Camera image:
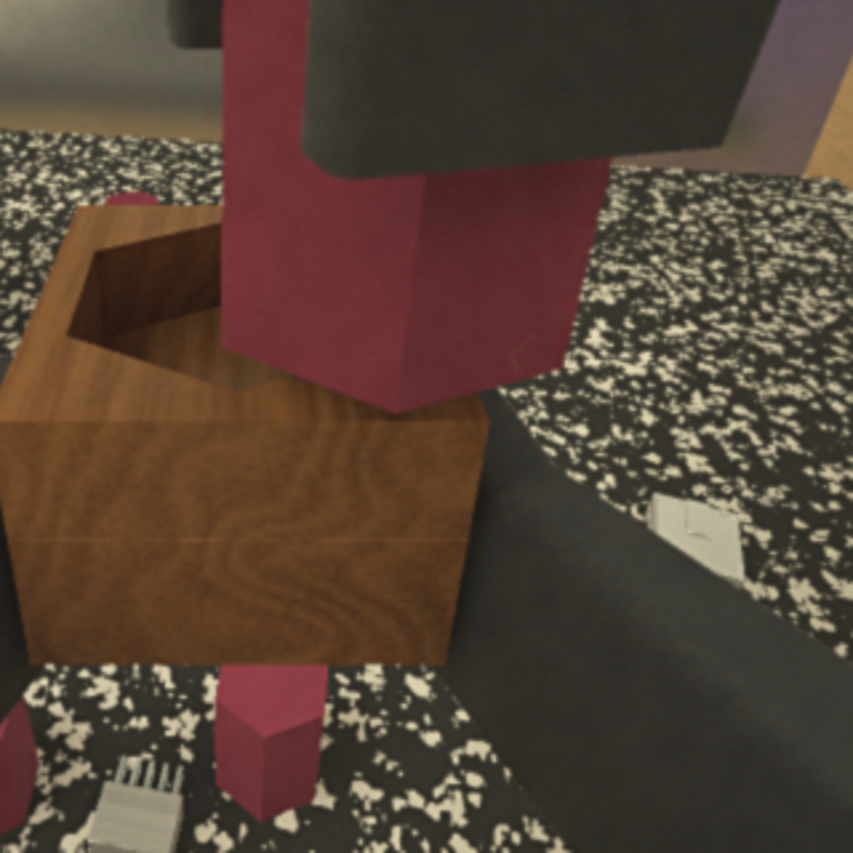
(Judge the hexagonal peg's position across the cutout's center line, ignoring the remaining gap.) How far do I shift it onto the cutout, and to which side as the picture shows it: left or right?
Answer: 12 mm to the left

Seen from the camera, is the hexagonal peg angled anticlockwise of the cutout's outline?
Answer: No

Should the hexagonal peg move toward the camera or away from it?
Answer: away

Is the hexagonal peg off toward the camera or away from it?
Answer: toward
